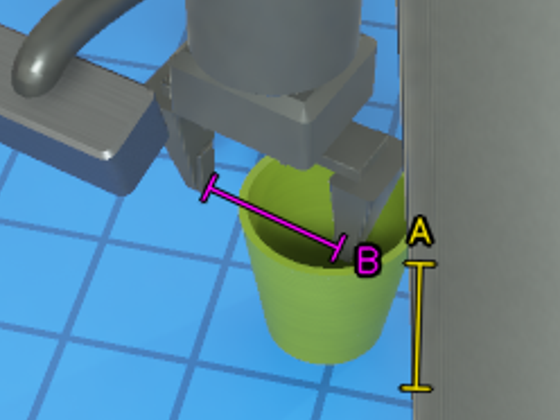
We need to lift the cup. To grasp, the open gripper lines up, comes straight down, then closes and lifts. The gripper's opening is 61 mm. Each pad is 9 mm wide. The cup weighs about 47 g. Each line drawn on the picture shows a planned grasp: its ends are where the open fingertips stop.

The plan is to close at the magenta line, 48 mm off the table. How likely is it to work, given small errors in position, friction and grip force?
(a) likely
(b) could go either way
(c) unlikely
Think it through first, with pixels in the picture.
Open fingertips: (209, 187) and (338, 248)
Way in: clear.
The fingers overlap it by 22 mm from their tips.
Width at the pads: 7 mm
Once gripped, the pads press on it about 10° from head-on.
Weight: about 47 g
Center of mass: (327, 267), 32 mm horizontally from the middle of where it's gripped
The pads can hold that.
Answer: a
